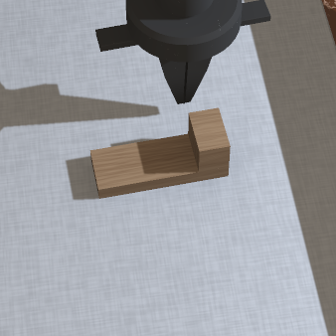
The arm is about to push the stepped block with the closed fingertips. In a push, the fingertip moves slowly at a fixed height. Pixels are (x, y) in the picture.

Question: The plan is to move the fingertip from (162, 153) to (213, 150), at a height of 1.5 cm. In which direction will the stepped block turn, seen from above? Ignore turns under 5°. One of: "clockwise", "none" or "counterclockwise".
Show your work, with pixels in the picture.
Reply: In the picture, it goes mostly right.
The center of mass is at (175, 155).
The push's line passes through the center of mass.
Pushing right, through the center of mass, slides it with almost no turn.
Answer: none
